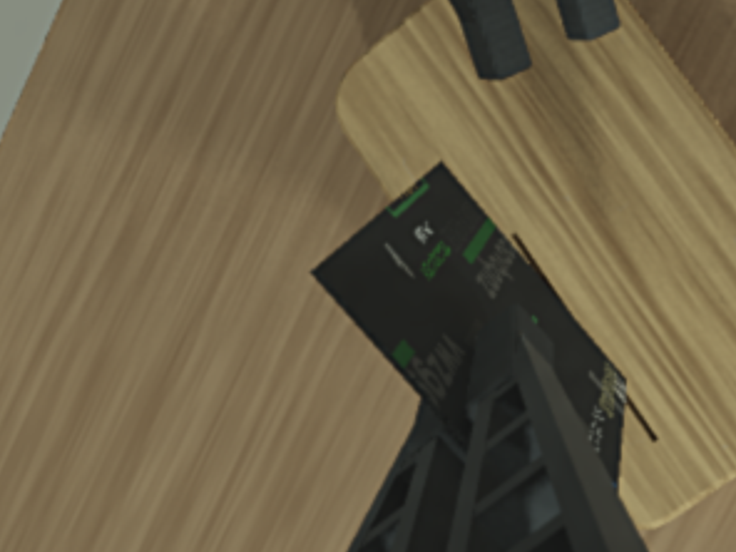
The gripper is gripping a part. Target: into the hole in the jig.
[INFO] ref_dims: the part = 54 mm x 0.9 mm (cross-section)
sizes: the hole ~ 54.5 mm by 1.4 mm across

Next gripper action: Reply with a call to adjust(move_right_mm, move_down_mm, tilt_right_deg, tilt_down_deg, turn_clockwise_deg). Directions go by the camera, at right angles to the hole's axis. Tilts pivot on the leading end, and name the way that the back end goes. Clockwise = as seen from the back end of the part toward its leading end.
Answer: adjust(1.0, 12.1, -10, -16, 2)
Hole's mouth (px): x=583, y=335
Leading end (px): x=534, y=273
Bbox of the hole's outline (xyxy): [512, 234, 656, 439]
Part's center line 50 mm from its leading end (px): x=501, y=352
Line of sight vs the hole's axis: 14 degrees
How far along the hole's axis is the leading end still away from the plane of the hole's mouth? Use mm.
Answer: Unclear from nearly end-on: roughly 15 to 42 mm. A side view would help.
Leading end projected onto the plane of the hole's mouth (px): x=578, y=279
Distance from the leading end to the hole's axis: 12 mm
